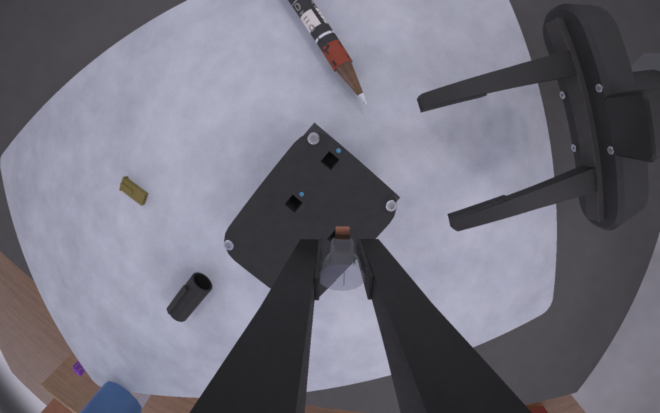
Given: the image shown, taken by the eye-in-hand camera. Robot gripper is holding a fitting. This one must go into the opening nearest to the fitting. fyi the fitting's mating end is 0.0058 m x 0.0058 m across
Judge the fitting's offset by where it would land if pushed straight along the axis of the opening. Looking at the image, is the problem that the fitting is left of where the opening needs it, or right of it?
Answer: It's right of it.

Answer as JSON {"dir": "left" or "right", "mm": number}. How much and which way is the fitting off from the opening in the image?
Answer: {"dir": "right", "mm": 3}

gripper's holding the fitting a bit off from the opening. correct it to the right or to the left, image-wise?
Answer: to the left

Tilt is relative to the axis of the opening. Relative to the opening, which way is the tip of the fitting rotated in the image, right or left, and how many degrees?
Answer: Right, 3 degrees

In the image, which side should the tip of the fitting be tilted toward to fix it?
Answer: Left

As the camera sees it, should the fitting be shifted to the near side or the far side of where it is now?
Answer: the far side
